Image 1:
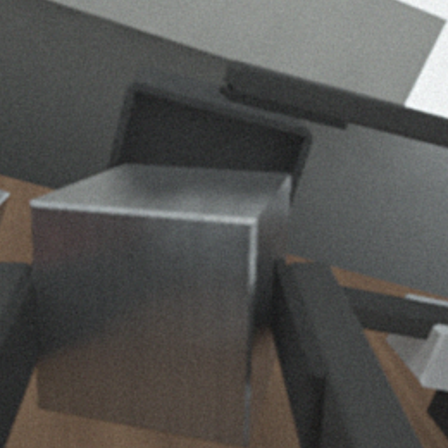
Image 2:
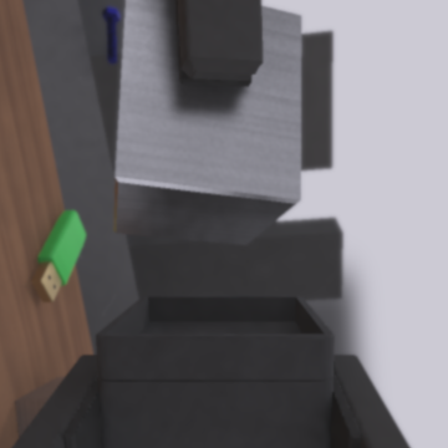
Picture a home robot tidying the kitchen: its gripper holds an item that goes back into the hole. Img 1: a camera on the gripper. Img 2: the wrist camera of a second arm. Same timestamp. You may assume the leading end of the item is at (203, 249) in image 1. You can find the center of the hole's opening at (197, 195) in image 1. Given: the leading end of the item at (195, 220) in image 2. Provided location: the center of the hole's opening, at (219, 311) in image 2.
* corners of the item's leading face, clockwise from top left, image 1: (129, 166), (287, 176), (280, 334), (129, 314)
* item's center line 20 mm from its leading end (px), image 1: (173, 283)
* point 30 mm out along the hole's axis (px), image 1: (202, 247)
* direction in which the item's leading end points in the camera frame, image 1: [0.30, -0.18, 0.94]
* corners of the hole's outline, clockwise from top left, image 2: (105, 333), (148, 296), (295, 296), (324, 333)
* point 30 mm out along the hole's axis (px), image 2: (218, 165)
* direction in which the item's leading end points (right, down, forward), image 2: [-0.02, 0.99, -0.14]
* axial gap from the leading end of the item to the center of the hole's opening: 19.2 mm
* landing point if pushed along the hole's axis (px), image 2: (197, 313)
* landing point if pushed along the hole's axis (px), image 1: (200, 216)
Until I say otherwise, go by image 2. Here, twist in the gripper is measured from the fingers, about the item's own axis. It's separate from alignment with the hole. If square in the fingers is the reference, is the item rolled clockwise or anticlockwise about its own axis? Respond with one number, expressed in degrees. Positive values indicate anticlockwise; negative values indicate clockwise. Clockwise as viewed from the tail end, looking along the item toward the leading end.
-1
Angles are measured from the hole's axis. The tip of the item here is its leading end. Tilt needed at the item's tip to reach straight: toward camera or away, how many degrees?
Away, 18°
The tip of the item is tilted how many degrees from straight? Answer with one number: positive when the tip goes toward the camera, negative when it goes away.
+18°
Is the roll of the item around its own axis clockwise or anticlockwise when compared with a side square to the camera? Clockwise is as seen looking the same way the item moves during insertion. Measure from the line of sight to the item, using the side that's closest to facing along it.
anticlockwise
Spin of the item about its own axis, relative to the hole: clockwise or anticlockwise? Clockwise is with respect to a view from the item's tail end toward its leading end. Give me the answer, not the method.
anticlockwise
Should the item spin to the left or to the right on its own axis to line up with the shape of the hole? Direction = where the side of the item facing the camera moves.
left
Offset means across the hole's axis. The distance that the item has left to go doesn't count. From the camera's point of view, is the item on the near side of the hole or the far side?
The near side.
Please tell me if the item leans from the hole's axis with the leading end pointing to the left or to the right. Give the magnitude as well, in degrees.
2° left
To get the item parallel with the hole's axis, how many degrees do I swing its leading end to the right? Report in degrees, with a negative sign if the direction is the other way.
2
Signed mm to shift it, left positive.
-4.6 mm
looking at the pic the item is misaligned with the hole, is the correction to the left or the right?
to the right
